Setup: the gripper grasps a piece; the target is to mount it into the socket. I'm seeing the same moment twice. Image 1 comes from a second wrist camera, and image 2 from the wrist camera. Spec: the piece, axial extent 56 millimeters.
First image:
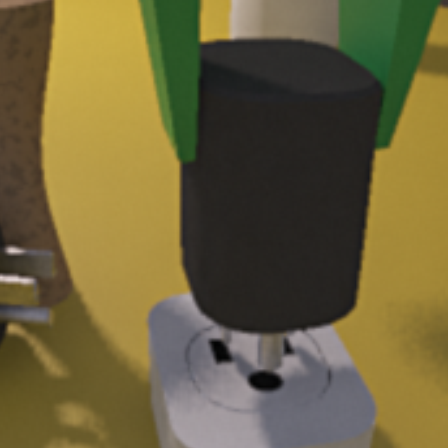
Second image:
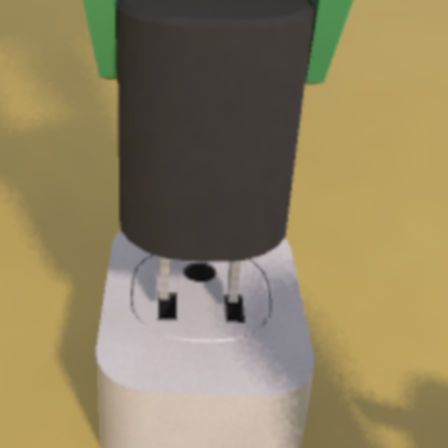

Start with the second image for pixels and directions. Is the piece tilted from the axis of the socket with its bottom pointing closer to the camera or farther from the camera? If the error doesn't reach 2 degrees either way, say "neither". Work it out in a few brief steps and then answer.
Bottom at x=197, y=274
50 mm back along its center line: x=211, y=22
If it were straight, that would be at x=210, y=22
The difference has a component of 0.2 px farther from the camera
At about 1.95 px/mm, that's 0.2 / 1.95 = 0.1 mm
Its rear end leans asin(0.1 / 50) = 0° that way
Final answer: neither
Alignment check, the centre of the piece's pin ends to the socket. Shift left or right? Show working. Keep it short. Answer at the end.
Bottom at x=197, y=274, socket at x=200, y=290
Gap along the axis ≈ 3.7 mm
Pushed straight in, it lands at x=197, y=290
Its miss has a component of 3.3 px left
Scale that way ≈ 5.11 px/mm
Offset = 3.3 / 5.11 = 0.6 mm
Final answer: right
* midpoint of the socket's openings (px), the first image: x=257, y=362
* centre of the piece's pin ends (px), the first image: x=261, y=346
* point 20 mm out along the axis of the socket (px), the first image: x=262, y=275
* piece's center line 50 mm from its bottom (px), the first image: x=274, y=96
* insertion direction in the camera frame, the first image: [-0.01, 0.86, 0.51]
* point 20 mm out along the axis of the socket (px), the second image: x=205, y=203
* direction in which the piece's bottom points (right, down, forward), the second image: [-0.01, 0.86, 0.51]
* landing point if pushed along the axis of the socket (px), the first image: x=260, y=361
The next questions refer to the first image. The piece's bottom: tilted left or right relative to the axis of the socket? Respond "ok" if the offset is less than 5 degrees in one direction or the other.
ok
